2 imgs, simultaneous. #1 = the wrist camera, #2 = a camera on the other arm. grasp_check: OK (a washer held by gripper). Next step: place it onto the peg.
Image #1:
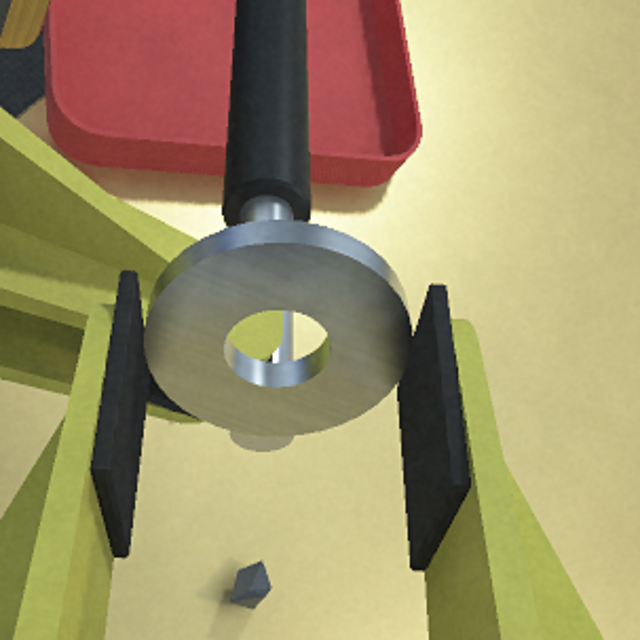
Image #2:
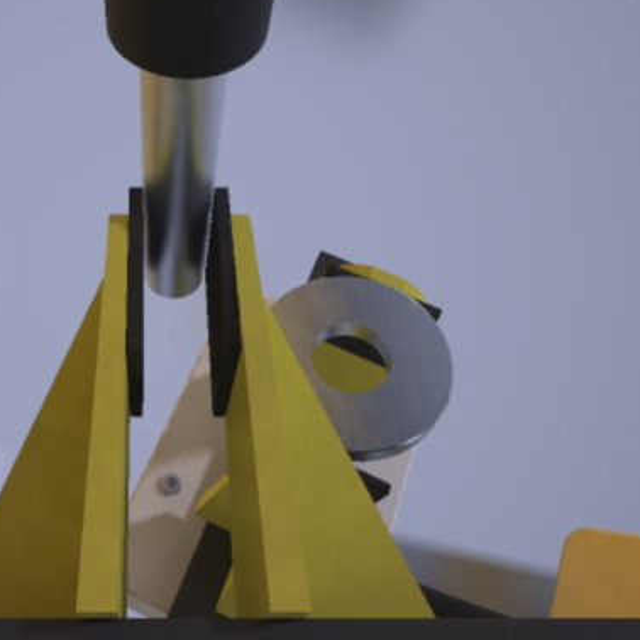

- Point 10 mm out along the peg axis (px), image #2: (172, 300)
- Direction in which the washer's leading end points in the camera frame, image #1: [0.02, -0.72, 0.69]
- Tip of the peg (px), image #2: (173, 272)
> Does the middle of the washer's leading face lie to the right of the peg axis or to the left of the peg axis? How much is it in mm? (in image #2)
Right, 32.4 mm
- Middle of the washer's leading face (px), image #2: (350, 357)
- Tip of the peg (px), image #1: (262, 434)
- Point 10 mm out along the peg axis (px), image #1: (260, 489)
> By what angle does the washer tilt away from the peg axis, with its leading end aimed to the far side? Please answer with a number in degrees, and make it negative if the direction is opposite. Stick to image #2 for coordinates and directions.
0
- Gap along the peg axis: 5.0 mm
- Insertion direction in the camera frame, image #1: [0.03, -0.80, 0.60]
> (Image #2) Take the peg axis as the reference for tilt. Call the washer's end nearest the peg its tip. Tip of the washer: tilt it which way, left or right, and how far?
7° to the right
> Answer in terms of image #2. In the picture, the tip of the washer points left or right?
left
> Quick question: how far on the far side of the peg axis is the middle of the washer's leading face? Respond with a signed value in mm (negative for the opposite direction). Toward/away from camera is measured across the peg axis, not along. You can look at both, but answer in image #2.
-3.3
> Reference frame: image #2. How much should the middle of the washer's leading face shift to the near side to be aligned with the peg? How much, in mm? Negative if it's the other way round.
-3.3
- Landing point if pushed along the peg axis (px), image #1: (277, 296)
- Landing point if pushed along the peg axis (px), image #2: (358, 344)
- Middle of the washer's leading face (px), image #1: (277, 325)
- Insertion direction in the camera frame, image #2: [0.00, -0.53, -0.85]
